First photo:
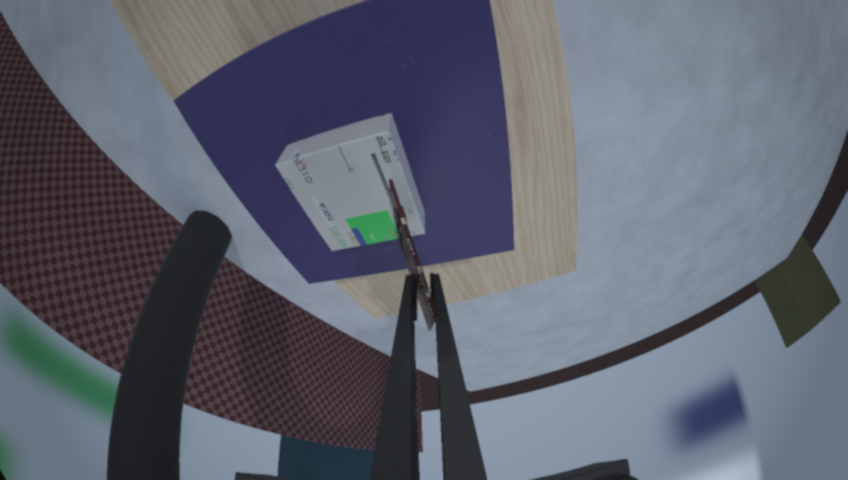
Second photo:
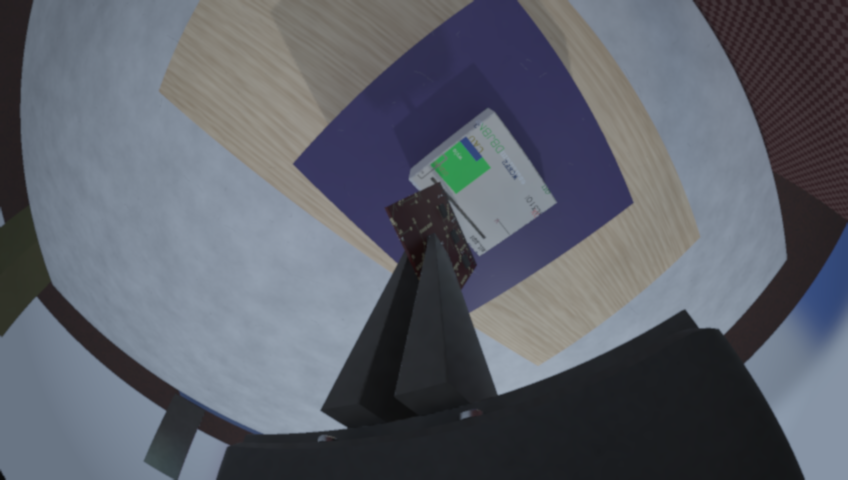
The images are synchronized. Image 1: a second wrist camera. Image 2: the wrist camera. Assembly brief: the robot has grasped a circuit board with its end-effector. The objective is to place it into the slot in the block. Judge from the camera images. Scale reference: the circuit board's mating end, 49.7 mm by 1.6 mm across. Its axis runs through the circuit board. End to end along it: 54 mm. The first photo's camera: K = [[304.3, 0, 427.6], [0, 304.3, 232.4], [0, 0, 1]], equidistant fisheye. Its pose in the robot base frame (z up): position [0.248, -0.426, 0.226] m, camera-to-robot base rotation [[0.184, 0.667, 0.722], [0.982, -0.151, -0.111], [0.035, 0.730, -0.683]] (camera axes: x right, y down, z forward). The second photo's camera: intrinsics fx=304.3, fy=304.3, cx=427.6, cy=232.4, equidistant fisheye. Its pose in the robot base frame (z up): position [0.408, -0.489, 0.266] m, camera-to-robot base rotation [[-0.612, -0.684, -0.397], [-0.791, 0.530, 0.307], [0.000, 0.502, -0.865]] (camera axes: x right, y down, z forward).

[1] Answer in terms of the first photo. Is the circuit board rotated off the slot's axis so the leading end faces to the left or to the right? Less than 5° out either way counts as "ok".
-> left
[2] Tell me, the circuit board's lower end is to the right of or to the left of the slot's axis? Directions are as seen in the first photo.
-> right
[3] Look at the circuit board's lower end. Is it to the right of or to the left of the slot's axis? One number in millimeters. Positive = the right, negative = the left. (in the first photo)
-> 3
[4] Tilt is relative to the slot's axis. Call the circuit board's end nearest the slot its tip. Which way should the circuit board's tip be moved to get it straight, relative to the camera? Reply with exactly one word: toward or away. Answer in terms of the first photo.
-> away
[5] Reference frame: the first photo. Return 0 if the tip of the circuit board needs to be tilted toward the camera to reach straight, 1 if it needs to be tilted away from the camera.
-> 1
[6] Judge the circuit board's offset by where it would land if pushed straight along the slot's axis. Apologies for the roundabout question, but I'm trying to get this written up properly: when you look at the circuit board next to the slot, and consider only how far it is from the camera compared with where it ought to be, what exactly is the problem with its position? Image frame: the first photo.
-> It's too close to the camera
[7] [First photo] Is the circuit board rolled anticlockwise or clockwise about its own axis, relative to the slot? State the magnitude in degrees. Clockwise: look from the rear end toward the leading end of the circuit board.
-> clockwise, 11°
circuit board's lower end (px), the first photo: [394, 209]
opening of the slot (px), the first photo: [389, 195]
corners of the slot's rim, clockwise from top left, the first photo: [370, 154], [374, 153], [406, 229], [402, 229]
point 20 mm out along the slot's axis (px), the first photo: [387, 224]
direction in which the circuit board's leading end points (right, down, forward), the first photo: [-0.31, -0.87, 0.38]
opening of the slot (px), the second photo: [459, 209]
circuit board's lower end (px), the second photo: [458, 224]
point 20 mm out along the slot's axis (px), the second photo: [463, 226]
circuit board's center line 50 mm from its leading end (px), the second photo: [418, 262]
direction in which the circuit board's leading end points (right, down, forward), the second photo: [0.40, -0.32, 0.86]
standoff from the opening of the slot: 12 mm
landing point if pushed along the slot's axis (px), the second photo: [456, 214]
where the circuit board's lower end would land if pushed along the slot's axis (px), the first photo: [395, 192]
